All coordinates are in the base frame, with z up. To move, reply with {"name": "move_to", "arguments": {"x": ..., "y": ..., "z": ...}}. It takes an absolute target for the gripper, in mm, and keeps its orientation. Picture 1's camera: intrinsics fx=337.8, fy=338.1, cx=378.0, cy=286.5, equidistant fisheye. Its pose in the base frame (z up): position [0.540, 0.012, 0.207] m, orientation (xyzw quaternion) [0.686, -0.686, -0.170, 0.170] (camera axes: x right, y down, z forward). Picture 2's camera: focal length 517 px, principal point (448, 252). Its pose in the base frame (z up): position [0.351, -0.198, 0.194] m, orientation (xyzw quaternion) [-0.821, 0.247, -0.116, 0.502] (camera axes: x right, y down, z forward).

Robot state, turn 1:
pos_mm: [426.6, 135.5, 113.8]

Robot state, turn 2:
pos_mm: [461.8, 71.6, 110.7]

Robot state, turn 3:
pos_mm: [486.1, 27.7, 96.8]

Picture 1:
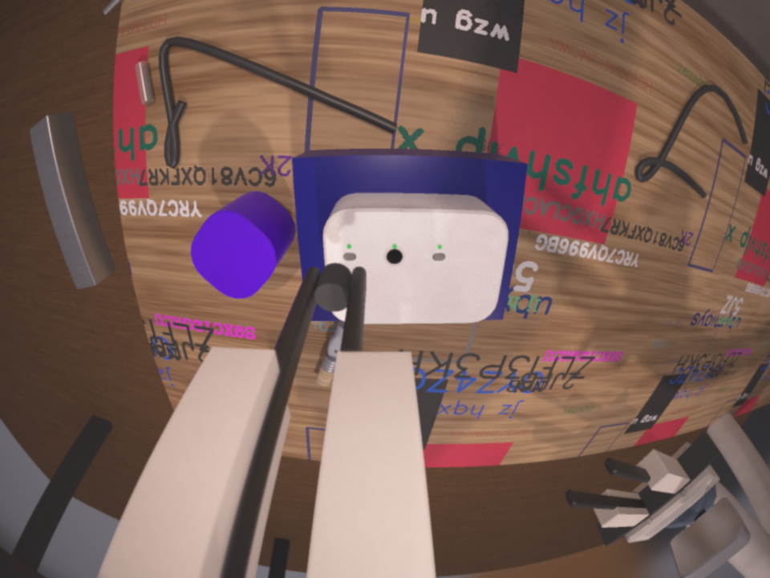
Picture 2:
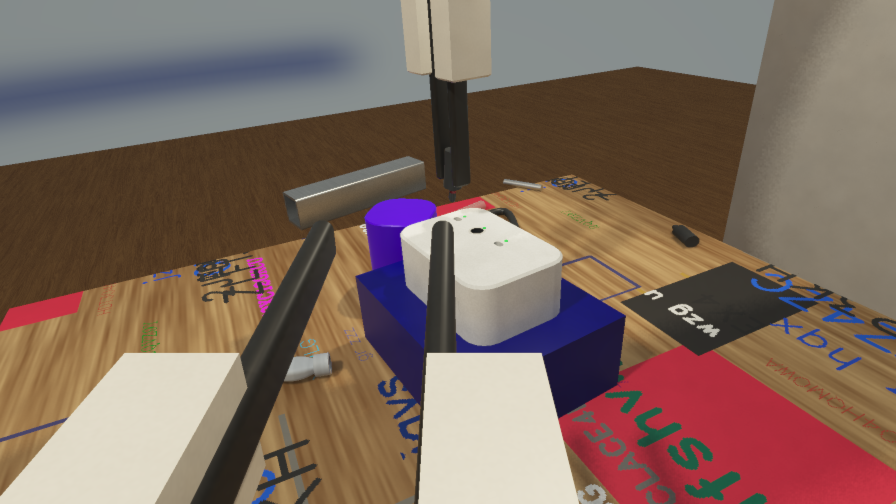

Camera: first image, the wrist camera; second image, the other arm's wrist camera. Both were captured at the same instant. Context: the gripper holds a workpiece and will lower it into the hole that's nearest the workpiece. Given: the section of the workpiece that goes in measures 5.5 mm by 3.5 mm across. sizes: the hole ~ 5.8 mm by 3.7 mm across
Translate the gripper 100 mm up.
{"name": "move_to", "arguments": {"x": 486.1, "y": 27.7, "z": 196.8}}
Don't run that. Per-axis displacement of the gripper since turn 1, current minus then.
[59.5, -107.8, -17.0]
